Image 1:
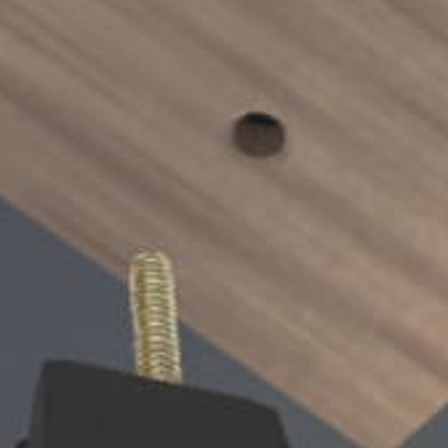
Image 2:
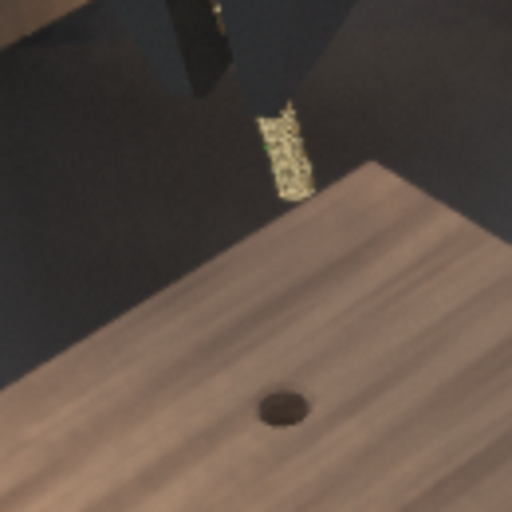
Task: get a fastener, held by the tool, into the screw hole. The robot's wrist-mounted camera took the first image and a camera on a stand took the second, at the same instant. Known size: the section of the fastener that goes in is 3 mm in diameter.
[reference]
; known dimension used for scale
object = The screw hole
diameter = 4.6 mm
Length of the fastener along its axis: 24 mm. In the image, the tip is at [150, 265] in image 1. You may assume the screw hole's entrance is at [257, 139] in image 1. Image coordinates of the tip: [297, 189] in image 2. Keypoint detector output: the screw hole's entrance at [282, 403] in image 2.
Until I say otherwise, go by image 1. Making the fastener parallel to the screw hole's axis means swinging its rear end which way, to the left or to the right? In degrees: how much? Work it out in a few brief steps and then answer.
Tip at [150, 265]
10 mm back along its center line: [157, 369]
If it were straight, that would be at [130, 361]
The difference has a component of 28.8 px to the right
At about 14.84 px/mm, that's 28.8 / 14.84 = 1.9 mm
Its rear end leans asin(1.9 / 10) = 11° that way, so its tip points to the left
So: 11° left

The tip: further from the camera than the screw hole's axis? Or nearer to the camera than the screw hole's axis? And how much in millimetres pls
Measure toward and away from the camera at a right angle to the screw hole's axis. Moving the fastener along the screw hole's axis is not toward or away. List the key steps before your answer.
Image 1: tip at [150, 265], screw hole at [257, 139]
Image 2: tip at [297, 189], screw hole at [282, 403]
Let g be the gap along the axis, d the offset away from image 1's camera, and s the offset to the right in image 1
s ≈ -6.5 mm
In image 1 it looks 10.1 mm out along the axis: 0.57 g + 0.82 d + 0.03 s = 10.1
In image 2 it looks 3.5 mm across the axis (right is positive): -0.91 d - 0.41 s = 3.5
Solving: g = 19.4 mm, d = -0.9 mm
So: 0.9 mm nearer

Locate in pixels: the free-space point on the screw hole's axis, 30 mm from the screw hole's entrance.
[221, 399]

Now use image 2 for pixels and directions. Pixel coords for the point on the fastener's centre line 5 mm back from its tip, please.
[286, 150]

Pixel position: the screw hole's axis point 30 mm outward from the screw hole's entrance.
[247, 131]

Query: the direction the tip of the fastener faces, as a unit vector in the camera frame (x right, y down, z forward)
[0.04, 0.56, 0.83]

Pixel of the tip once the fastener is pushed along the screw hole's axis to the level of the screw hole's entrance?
[316, 357]

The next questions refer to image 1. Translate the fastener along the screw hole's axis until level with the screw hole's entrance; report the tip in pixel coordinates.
[182, 115]
